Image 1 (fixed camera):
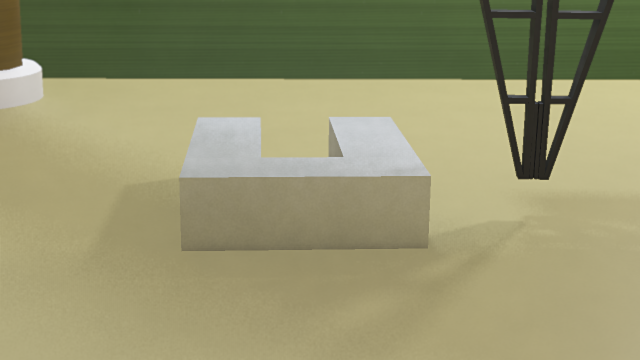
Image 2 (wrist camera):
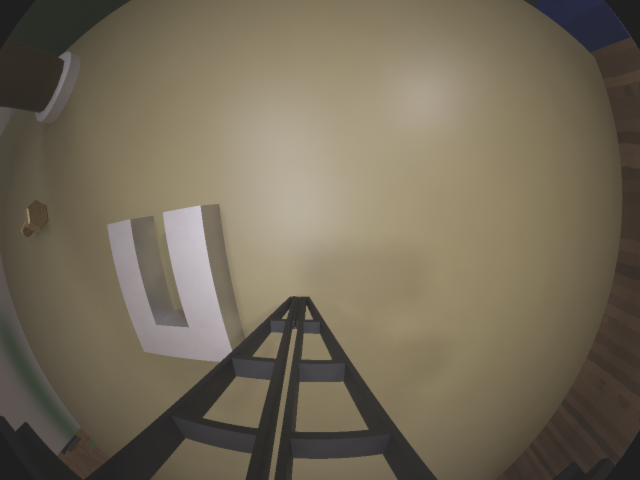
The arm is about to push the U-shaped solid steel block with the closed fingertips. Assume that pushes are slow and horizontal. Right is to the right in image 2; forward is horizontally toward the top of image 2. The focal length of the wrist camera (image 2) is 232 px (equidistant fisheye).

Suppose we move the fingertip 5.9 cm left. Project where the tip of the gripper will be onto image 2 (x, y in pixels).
(206, 295)

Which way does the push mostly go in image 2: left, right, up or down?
left

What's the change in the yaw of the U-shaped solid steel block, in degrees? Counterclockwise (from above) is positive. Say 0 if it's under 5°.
0
